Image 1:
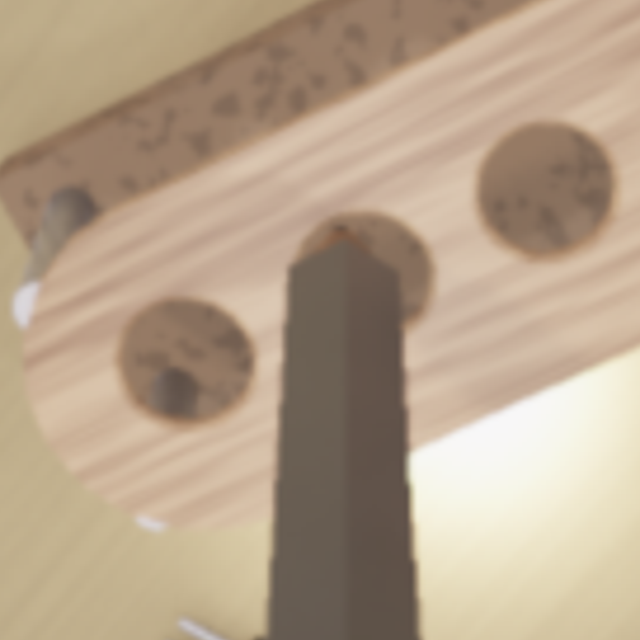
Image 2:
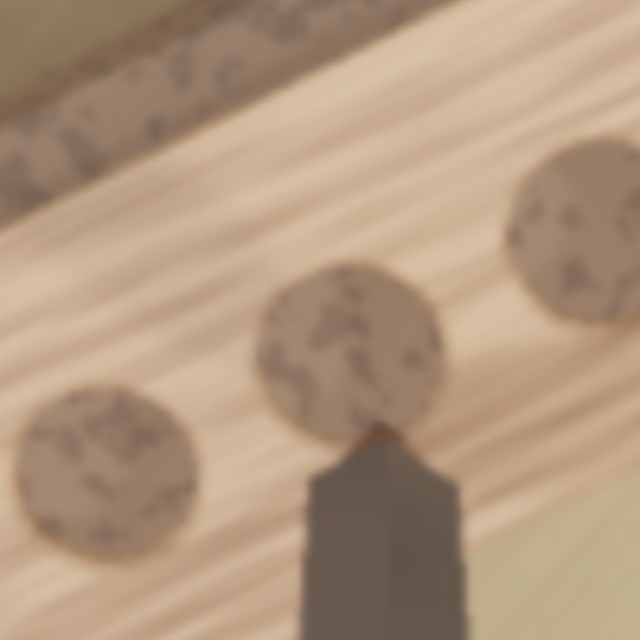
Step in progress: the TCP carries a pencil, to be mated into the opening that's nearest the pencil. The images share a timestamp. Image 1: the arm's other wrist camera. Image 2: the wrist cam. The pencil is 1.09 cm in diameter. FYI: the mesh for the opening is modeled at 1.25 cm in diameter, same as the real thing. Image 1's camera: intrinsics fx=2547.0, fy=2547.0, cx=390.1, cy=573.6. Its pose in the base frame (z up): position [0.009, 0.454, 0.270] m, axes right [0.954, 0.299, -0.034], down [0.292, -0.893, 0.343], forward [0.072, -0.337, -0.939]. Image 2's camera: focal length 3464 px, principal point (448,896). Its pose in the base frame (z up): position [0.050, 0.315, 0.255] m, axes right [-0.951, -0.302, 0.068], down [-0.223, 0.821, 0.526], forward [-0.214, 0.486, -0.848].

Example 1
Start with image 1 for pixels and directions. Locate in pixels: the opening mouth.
(364,280)
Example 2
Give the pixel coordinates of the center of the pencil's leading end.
(341,230)
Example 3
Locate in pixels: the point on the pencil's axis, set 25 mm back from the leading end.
(341,327)
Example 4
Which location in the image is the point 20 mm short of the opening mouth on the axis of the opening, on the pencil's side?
(366,359)
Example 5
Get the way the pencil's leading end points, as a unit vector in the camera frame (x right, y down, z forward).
[-0.02, -0.44, 0.90]
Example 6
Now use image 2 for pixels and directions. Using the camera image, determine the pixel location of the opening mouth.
(350,359)
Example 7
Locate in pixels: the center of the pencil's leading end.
(381,428)
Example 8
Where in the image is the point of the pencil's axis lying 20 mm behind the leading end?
(381,531)
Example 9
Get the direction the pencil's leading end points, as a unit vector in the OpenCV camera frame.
[-0.02, -0.44, 0.90]
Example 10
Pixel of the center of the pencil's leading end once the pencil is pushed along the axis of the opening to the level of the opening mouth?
(381,428)
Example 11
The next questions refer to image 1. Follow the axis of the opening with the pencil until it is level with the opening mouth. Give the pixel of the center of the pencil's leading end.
(341,230)
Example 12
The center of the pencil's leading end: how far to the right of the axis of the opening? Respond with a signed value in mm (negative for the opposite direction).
-2
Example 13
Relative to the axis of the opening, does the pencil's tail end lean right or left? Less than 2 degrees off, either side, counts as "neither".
neither
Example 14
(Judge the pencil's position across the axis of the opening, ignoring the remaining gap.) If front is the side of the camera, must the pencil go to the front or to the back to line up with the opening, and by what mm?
To the back, 5 mm.
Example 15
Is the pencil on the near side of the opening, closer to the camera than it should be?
Yes
